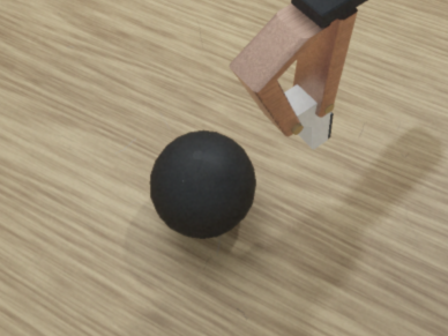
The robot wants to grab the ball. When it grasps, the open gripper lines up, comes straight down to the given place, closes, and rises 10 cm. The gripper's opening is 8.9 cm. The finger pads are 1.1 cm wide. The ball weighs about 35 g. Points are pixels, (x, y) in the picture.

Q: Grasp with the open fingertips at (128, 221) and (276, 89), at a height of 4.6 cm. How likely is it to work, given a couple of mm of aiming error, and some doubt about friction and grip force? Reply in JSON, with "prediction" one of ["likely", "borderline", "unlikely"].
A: {"prediction": "unlikely"}
